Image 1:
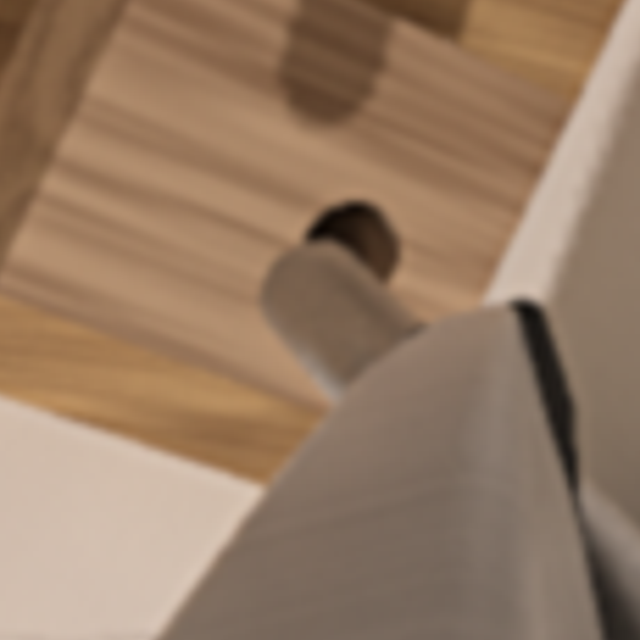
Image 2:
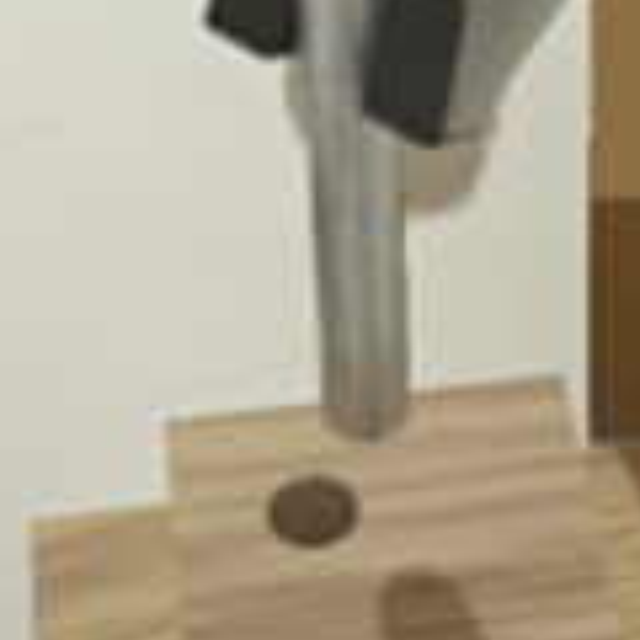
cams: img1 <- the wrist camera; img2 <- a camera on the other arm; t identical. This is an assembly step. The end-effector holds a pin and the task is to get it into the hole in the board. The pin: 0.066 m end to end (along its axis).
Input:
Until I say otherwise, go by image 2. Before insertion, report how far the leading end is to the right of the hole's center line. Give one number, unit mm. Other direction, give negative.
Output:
5.0
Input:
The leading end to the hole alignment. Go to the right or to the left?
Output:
Left
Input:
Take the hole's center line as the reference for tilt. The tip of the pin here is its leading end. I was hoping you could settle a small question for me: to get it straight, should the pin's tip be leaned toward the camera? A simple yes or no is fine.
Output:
No
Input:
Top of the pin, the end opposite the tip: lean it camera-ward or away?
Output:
Camera-ward
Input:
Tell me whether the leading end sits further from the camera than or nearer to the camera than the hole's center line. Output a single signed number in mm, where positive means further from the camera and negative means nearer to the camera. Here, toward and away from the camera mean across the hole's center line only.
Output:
3.0
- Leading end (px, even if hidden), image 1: (308, 288)
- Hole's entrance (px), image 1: (351, 252)
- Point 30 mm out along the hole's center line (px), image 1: (505, 382)
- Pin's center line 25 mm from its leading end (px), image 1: (430, 419)
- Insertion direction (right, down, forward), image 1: [-0.39, -0.18, 0.90]
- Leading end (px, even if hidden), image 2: (366, 418)
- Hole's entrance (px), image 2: (312, 511)
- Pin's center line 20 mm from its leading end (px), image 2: (358, 241)
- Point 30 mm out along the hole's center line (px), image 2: (299, 255)
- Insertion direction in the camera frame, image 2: [0.00, 0.85, 0.53]
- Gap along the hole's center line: 7.7 mm
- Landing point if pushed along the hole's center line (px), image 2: (369, 481)
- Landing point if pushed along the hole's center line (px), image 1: (277, 259)
